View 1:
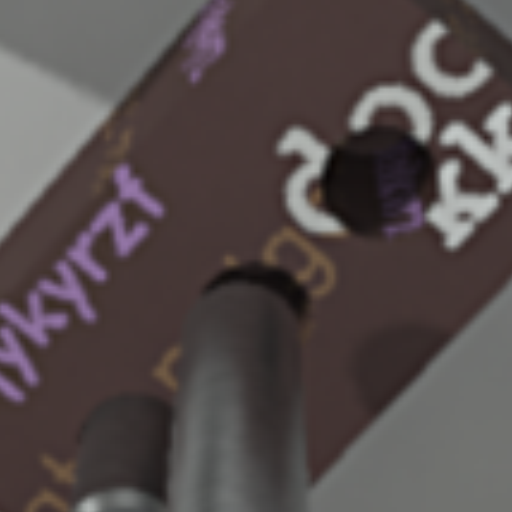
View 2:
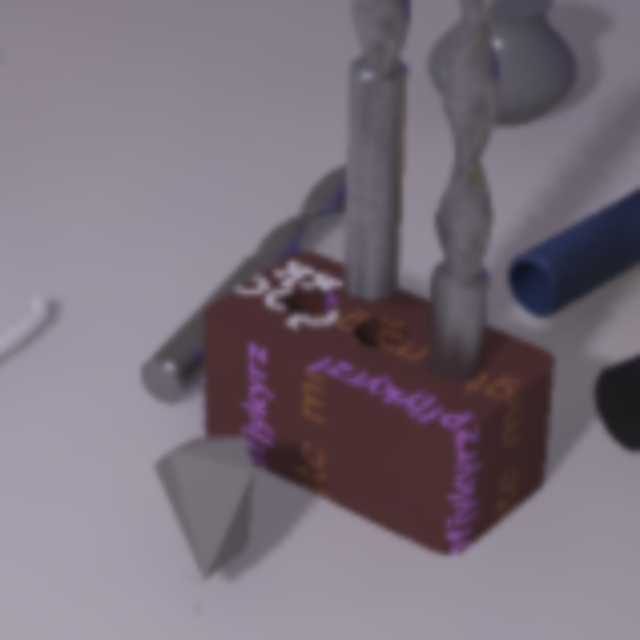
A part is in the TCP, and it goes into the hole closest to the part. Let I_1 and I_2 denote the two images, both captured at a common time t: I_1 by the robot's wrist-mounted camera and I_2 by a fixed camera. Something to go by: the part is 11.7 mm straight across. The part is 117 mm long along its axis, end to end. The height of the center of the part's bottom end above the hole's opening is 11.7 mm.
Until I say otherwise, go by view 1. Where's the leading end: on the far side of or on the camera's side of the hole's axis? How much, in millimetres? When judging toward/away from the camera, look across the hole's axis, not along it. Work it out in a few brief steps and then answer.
View 1: leading end at (240, 335), hole at (254, 317)
View 2: leading end at (370, 289), hole at (381, 332)
Let g be the gap along the axis, d the offset away from view 1's camera, and s the offset to the right in view 1
s ≈ -1.4 mm
In view 1 it looks 1.7 mm out along the axis: 0.37 g + 0.93 d + 0.01 s = 1.7
In view 2 it looks 9.0 mm out along the axis: 0.84 g + 0.04 d + 0.54 s = 9.0
Solving: g = 11.7 mm, d = -2.8 mm
=> Camera's side, 2.8 mm

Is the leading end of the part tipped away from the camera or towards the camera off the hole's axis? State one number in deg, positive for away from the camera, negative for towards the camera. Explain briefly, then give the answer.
Leading end at (240, 335)
30 mm back along its center line: (238, 468)
If it were straight, that would be at (237, 468)
The difference has a component of 0.1 px towards the camera
At about 10.83 px/mm, that's 0.1 / 10.83 = 0.0 mm
Its rear end leans asin(0.0 / 30) = 0° that way
=> 0
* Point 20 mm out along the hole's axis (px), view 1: (254, 395)
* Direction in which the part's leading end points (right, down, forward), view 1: [0.03, -0.33, 0.94]
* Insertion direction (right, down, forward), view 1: [0.03, -0.33, 0.94]
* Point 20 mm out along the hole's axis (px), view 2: (384, 252)
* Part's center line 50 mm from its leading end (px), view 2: (378, 75)
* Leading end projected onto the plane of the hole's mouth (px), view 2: (369, 336)
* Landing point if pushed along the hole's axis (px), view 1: (241, 292)
